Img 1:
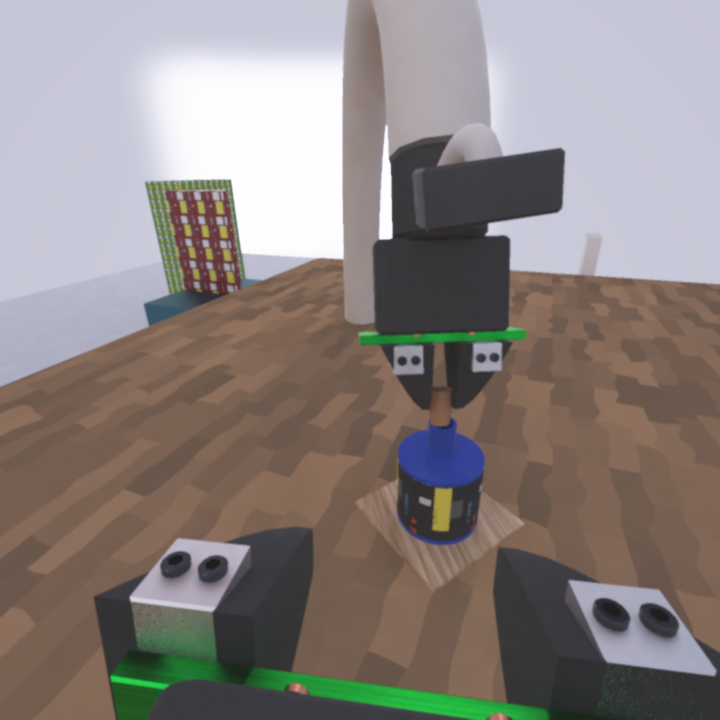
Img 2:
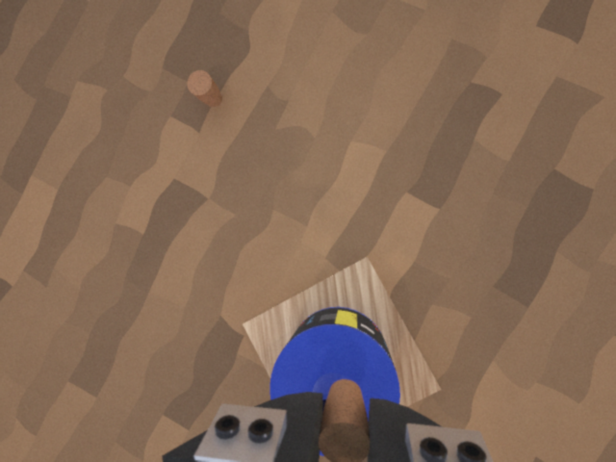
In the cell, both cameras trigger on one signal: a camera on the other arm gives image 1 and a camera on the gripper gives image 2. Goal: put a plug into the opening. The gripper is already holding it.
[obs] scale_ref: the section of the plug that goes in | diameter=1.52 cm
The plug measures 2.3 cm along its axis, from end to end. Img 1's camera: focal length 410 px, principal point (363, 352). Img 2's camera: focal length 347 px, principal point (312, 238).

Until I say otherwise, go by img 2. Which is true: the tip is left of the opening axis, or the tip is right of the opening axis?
right

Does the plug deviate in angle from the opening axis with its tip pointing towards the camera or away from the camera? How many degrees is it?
towards, 16°

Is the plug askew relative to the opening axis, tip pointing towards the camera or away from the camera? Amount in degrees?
towards, 16°

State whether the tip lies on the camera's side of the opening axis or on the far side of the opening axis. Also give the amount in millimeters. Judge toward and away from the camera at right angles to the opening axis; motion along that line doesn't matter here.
camera's side, 15 mm

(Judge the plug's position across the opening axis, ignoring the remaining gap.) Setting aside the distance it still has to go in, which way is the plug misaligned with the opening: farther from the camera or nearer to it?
Nearer

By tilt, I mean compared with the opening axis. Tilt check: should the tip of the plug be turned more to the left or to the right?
right

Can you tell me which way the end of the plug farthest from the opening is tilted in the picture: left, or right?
Right
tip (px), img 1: (440, 423)
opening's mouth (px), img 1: (442, 422)
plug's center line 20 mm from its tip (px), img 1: (439, 394)
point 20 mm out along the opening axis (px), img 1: (444, 398)
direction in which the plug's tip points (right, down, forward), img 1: [0.05, 0.99, 0.14]
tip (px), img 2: (345, 393)
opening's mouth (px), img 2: (329, 418)
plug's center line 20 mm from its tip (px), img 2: (344, 435)
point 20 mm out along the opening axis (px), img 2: (326, 446)
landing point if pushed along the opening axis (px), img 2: (345, 383)
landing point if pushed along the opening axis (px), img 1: (439, 435)
